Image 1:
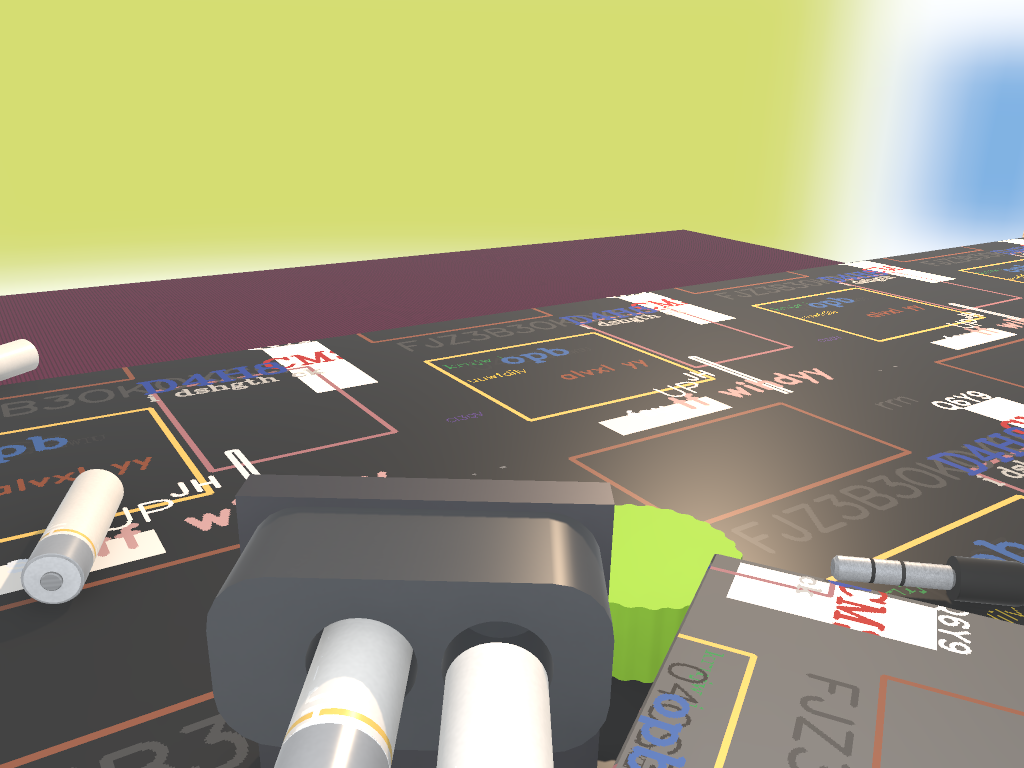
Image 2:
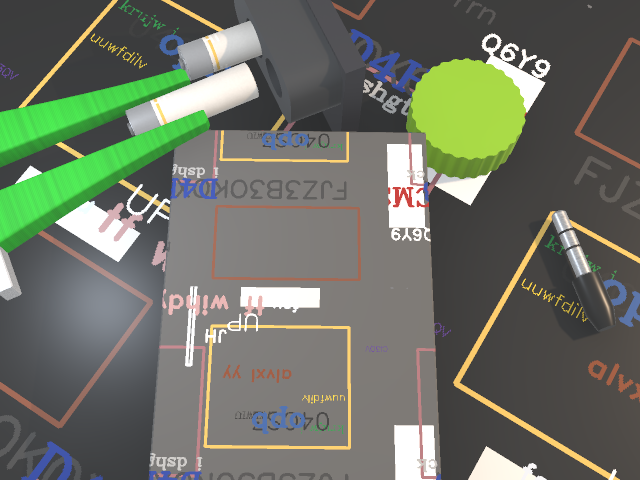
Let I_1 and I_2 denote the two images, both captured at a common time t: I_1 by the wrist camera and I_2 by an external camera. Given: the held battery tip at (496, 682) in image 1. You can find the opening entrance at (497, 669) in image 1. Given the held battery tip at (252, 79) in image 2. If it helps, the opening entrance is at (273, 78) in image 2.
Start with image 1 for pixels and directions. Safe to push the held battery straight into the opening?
No. Swing the held battery's rear end 2 degrees closer to the camera, pivoting on its leading end. Shift the held battery 4.7 mm farther from the camera. Then guide it straight in.
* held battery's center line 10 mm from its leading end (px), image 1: (495, 736)
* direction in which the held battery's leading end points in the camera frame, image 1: [0.00, -0.37, 0.93]
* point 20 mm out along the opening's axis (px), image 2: (227, 95)
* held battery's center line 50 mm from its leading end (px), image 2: (132, 128)
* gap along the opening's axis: 9.0 mm
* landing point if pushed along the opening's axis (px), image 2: (273, 71)
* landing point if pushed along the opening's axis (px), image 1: (498, 642)
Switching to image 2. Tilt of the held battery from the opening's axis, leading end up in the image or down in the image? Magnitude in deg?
up, 2 degrees
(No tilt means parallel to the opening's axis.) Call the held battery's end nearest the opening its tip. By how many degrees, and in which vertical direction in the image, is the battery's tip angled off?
2° up
